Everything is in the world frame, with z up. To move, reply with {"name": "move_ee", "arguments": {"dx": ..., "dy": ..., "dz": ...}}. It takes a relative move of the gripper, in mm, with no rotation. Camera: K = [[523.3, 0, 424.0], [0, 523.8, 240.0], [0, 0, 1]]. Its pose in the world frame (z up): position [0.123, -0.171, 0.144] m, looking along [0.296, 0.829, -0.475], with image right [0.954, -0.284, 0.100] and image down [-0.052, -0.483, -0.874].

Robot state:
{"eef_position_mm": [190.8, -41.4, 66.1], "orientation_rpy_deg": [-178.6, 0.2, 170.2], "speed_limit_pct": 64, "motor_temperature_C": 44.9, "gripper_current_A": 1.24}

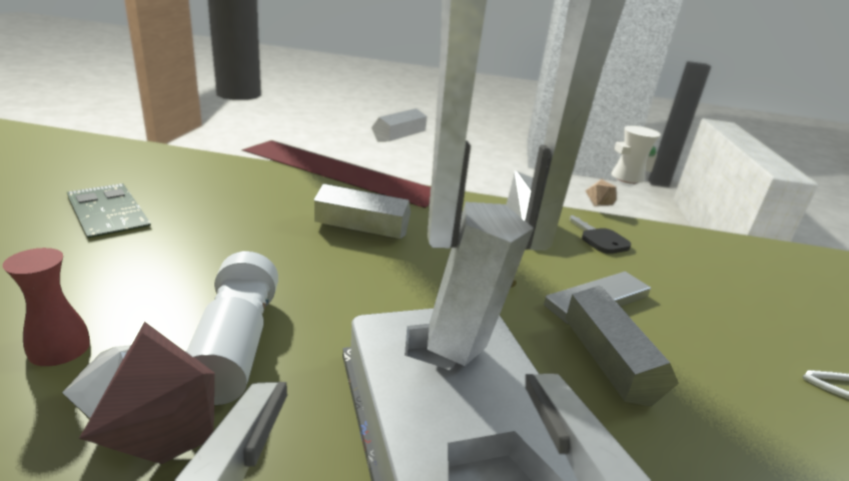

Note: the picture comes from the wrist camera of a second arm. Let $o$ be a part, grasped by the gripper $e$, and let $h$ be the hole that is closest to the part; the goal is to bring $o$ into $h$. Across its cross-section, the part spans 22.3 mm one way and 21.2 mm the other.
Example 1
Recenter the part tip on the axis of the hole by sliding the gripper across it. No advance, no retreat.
{"name": "move_ee", "arguments": {"dx": -4.6, "dy": 4.2, "dz": 0.0}}

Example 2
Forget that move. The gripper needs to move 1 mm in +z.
{"name": "move_ee", "arguments": {"dx": 0.0, "dy": 0.0, "dz": 1.0}}
